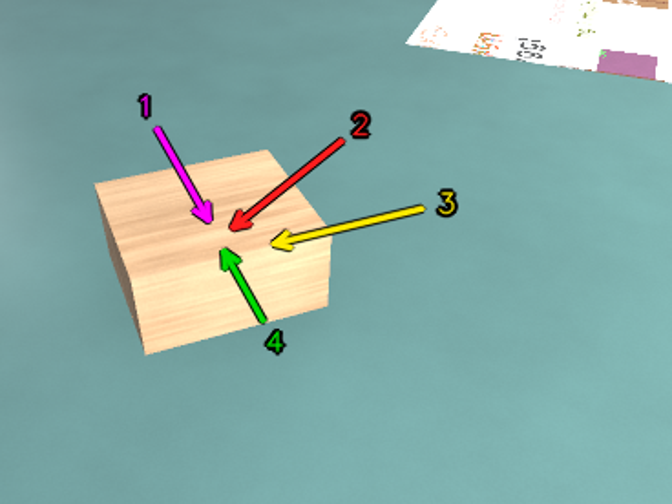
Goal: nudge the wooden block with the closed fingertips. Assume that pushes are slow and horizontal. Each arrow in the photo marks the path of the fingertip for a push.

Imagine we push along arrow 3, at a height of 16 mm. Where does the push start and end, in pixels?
From [421, 208] to [274, 243]

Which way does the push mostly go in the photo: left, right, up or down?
left

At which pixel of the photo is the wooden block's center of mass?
[210, 245]

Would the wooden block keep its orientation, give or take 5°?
No.
